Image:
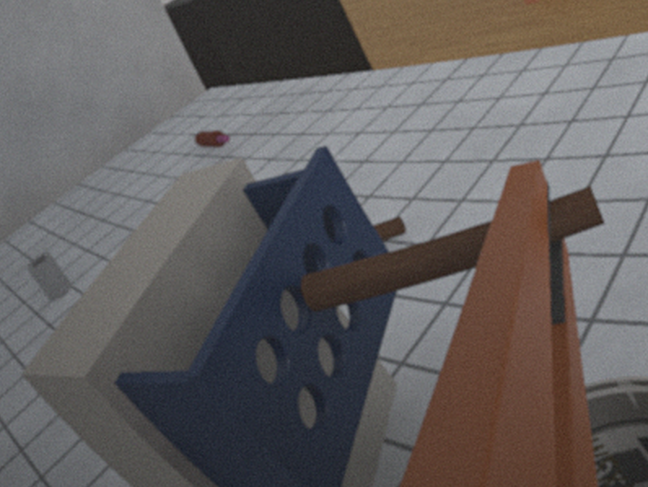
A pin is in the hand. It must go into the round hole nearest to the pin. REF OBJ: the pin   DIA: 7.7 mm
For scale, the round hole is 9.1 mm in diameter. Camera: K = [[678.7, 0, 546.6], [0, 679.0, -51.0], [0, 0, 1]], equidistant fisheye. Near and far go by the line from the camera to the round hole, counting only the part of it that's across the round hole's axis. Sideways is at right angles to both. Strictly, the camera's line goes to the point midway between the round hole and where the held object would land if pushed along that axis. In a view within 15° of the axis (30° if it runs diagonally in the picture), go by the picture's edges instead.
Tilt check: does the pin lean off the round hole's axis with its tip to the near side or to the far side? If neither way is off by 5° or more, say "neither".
Near side
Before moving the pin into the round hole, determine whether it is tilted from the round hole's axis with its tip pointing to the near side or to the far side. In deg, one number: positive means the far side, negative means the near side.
-8.0
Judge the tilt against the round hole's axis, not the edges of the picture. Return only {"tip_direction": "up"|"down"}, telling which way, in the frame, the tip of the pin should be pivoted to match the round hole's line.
{"tip_direction": "up"}
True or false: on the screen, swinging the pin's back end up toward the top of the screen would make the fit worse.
True
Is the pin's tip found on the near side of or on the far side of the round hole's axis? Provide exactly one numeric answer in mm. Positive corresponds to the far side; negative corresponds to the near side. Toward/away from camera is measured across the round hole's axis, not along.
3.5
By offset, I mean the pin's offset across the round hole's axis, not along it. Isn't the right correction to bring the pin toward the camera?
Yes
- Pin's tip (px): (311, 293)
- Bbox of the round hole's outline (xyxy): [282, 286, 309, 331]
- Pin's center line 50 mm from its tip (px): (552, 220)
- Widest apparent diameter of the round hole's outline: 46 px
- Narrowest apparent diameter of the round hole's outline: 26 px
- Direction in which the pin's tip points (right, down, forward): [-0.94, 0.34, -0.05]
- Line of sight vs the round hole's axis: 55.1°
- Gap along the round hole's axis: 1.9 mm
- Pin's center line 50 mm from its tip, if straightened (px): (552, 240)
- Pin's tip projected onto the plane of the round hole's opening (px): (303, 294)
